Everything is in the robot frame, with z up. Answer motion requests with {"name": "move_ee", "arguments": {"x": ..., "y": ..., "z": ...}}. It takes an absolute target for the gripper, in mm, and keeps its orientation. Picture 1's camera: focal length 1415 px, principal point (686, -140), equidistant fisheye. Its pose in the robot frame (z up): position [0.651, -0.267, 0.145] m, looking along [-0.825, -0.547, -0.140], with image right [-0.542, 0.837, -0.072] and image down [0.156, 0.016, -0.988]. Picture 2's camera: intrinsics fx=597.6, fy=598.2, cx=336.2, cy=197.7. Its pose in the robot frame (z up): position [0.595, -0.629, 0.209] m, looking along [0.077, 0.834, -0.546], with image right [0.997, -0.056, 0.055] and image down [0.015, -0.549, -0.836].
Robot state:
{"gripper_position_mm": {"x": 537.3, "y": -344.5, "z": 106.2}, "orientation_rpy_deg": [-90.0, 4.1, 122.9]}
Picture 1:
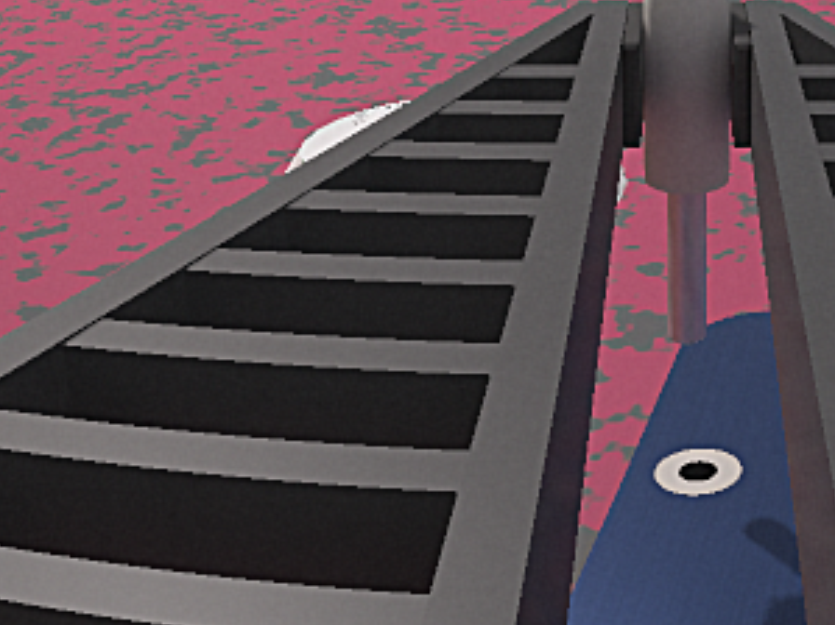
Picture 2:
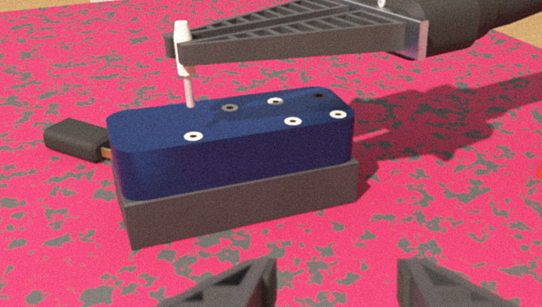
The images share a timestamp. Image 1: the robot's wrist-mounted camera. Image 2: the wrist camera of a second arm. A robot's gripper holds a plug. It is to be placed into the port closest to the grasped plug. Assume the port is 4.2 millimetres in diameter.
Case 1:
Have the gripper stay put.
{"name": "move_ee", "arguments": {"x": 537.3, "y": -344.5, "z": 106.2}}

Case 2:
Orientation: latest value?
[-90.0, 4.1, 122.9]

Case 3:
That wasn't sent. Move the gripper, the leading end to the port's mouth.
{"name": "move_ee", "arguments": {"x": 537.2, "y": -344.6, "z": 89.5}}
